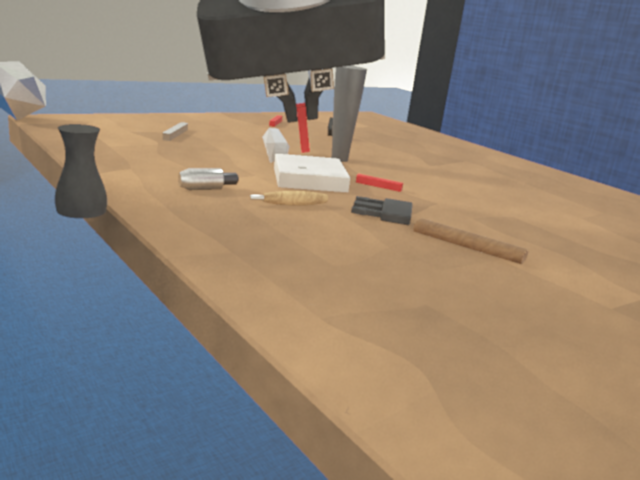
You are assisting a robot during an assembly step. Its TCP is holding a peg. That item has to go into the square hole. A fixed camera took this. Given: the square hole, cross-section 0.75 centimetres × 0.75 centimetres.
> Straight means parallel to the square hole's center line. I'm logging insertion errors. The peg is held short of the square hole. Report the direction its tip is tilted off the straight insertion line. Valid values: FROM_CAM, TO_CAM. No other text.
FROM_CAM

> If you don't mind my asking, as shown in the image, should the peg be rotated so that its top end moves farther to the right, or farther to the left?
Its top end should move 11° farther to the right.

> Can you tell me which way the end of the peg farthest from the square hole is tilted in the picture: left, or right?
Left

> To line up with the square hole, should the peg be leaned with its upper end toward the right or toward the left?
Its upper end should be leaned toward the right.
